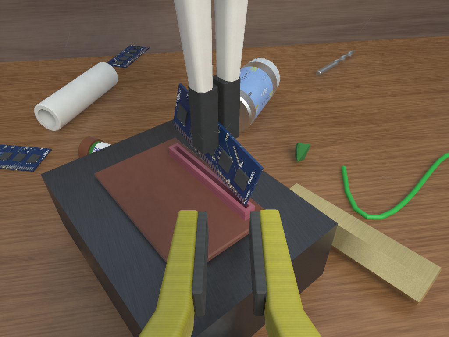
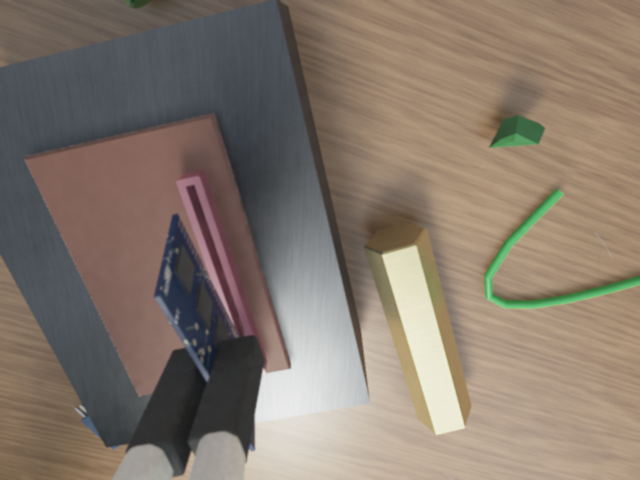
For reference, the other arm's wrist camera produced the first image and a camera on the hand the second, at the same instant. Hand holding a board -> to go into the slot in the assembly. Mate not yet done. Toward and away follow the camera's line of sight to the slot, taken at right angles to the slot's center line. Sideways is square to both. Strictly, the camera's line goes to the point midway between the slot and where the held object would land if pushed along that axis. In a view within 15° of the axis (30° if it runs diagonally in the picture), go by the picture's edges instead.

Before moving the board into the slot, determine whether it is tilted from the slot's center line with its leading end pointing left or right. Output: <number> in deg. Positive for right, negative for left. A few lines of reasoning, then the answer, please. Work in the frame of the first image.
Leading end at (207, 162)
10 mm back along its center line: (210, 150)
If it were straight, that would be at (206, 148)
The difference has a component of 3.5 px right
At about 1.71 px/mm, that's 3.5 / 1.71 = 2.0 mm
Its rear end leans asin(2.0 / 10) = 12° that way, so its leading end points left
Answer: -12
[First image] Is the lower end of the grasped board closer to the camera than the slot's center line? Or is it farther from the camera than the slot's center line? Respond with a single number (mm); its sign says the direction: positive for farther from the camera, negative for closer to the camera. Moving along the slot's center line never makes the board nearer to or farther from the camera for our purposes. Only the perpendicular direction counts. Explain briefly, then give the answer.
The first image: leading end at (207, 162), slot at (207, 173)
The second image: leading end at (219, 301), slot at (224, 286)
Let g be the gap along the axis, d the offset away from the first image's camera, and s the offset to the right in the first image
s ≈ 0.2 mm
In the first image it looks 7.1 mm out along the axis: 0.75 g + 0.66 d = 7.1
In the second image it looks 5.1 mm out along the axis: 0.52 g - 0.85 d + 0.01 s = 5.1
Solving: g = 9.6 mm, d = -0.1 mm
Answer: -0.1
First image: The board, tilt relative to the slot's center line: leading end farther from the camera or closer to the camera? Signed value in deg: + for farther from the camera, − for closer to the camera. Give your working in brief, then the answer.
If it were straight, the board would be seen about 51° from end-on
It's seen about 42° from end-on
Its rear end leans 51 - 42 = 9° closer to the camera, so its leading end points farther from the camera
Answer: 9
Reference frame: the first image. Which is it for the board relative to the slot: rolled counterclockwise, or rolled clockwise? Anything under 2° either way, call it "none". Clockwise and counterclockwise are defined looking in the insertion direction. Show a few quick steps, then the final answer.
Across its leading end, its midline runs from (175, 125) to (243, 203)
Matched to the slot, that would run from (175, 125) to (243, 203)
So it's rolled about 0°
Answer: none
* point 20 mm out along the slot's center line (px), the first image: (206, 148)
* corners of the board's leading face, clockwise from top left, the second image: (174, 218), (179, 216), (253, 364), (249, 365)
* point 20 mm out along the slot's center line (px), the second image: (212, 318)
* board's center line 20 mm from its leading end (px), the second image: (216, 350)
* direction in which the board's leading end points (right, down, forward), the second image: [-0.12, -0.61, 0.78]
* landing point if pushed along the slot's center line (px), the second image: (225, 286)
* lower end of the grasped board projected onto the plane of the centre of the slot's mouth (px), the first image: (207, 173)
